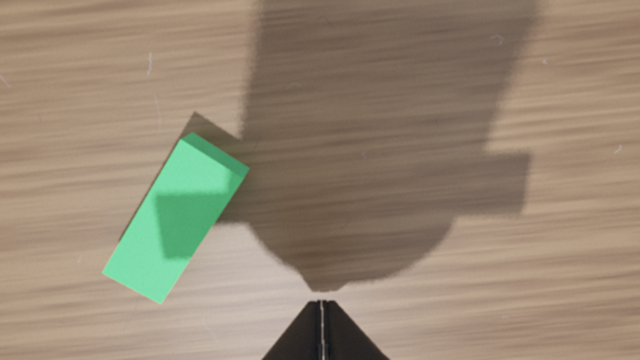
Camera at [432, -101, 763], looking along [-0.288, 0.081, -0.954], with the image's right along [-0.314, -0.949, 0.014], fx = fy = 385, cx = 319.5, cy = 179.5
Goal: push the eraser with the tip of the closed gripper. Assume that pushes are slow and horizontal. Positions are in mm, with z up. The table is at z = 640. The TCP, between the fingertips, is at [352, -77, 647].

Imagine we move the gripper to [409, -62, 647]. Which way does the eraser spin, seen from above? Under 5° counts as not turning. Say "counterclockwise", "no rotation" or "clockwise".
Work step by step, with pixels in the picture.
The push goes from [321, 306] to [218, 174].
In the picture, it goes mostly up.
The center of mass is at [176, 220].
The push's line passes right of the center of mass.
Pushing up, right of the center of mass, turns it counterclockwise.
Answer: counterclockwise

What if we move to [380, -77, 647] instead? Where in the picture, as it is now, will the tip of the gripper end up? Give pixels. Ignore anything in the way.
[296, 239]
